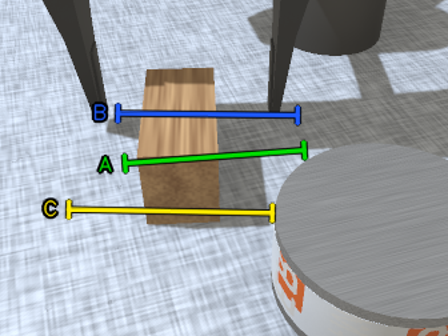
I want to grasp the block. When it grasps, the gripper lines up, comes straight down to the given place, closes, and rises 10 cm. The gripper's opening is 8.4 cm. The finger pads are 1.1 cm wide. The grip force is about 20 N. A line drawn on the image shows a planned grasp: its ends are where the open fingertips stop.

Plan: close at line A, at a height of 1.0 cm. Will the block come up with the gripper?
Yes
